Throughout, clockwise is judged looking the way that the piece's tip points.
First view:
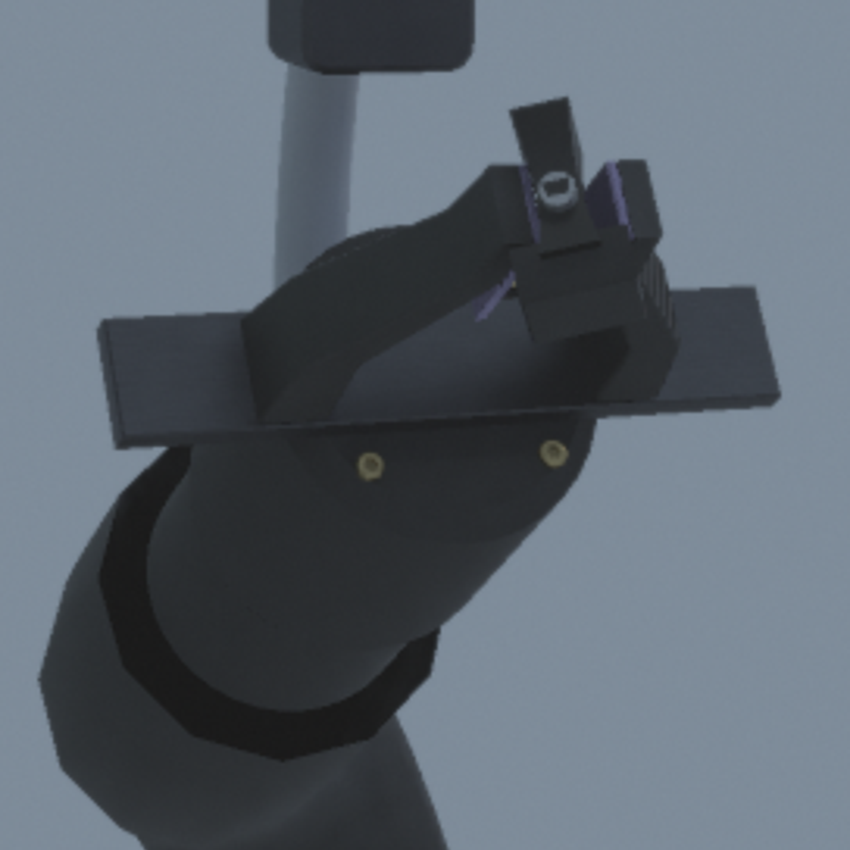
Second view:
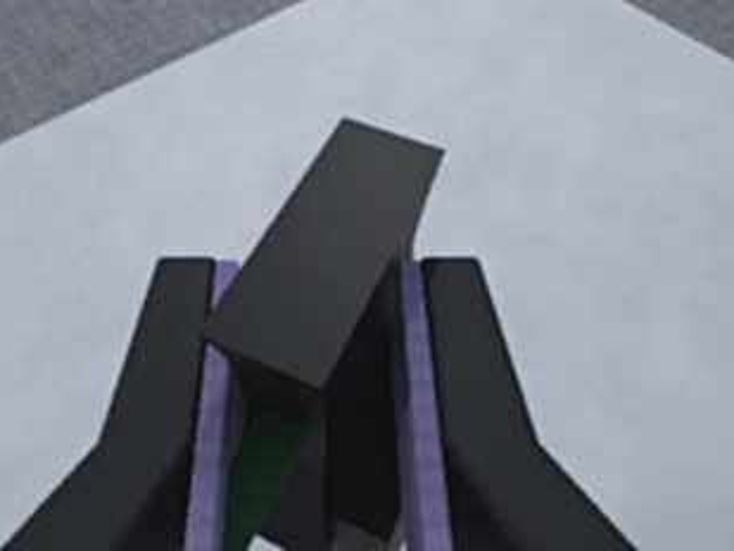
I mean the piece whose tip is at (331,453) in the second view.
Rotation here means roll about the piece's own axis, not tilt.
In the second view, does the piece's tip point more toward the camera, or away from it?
Away
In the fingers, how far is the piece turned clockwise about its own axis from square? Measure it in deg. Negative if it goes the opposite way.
26
